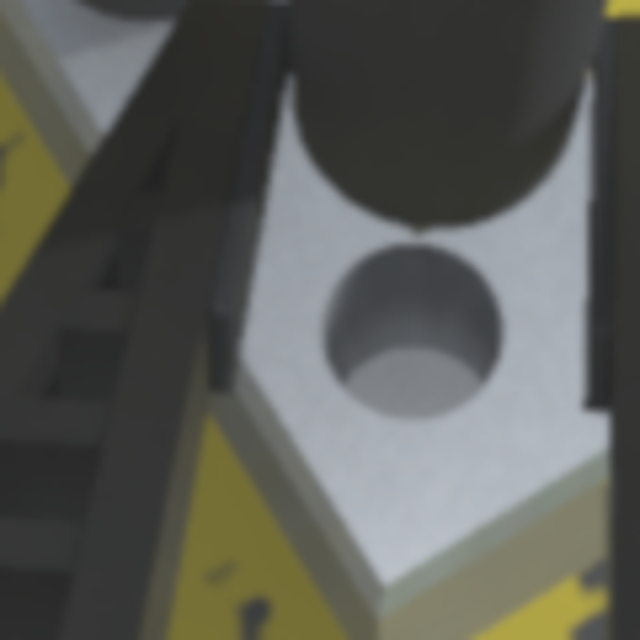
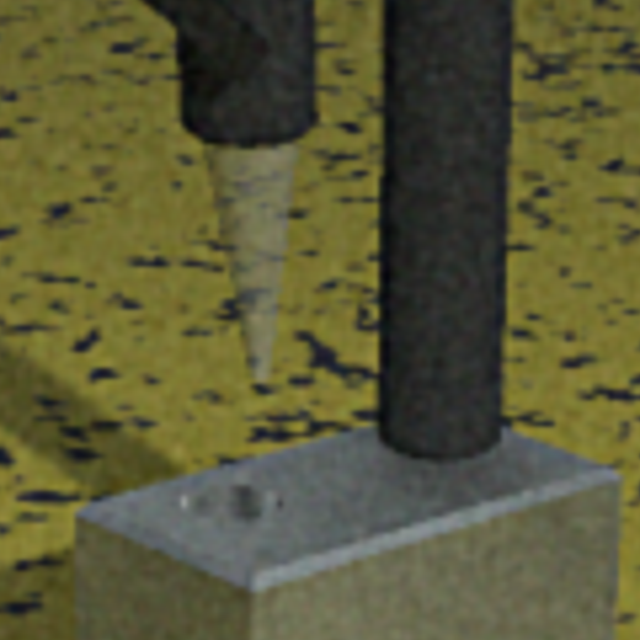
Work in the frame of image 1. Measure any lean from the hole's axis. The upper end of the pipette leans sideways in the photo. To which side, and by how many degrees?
Right, 2°

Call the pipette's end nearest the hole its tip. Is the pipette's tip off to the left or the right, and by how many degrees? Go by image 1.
The left, 2°

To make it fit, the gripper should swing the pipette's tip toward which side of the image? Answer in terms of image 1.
Right

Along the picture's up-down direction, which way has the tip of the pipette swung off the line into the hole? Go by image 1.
Upward

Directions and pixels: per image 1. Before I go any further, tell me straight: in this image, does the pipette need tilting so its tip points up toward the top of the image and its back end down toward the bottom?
No

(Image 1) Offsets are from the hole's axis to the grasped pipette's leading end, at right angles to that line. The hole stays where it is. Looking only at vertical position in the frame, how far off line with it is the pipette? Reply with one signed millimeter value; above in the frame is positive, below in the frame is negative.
+3.1 mm
